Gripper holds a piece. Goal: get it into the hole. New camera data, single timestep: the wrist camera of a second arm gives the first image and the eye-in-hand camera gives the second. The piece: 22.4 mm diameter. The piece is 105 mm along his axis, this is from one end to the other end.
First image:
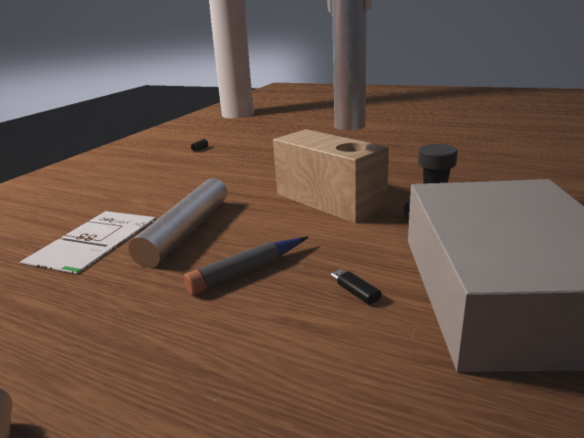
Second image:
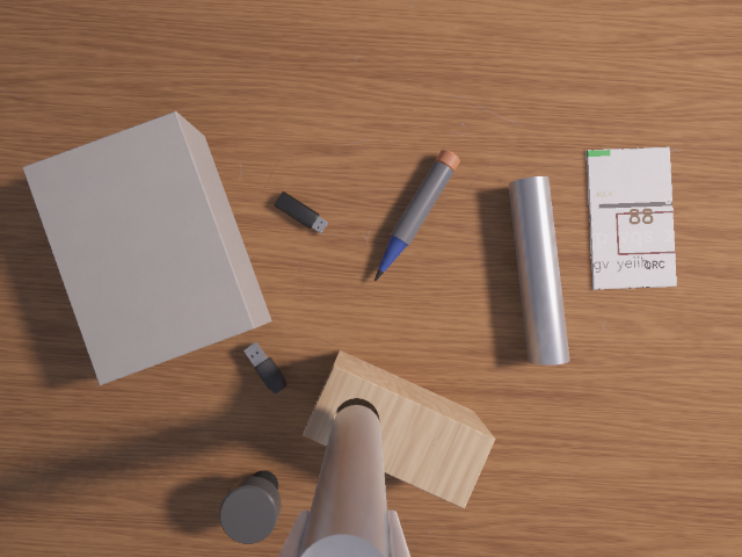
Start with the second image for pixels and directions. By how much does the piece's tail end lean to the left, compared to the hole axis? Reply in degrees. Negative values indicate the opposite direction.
0
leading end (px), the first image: (349, 126)
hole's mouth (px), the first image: (350, 147)
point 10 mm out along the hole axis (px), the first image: (350, 134)
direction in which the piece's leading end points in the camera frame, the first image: [0.06, 0.90, 0.43]
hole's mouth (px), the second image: (356, 421)
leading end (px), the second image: (356, 429)
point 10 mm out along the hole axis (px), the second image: (356, 427)
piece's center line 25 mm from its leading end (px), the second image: (354, 450)
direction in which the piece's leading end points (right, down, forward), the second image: [0.00, 0.02, 1.00]
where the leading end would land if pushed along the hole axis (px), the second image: (357, 418)
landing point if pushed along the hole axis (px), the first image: (350, 147)
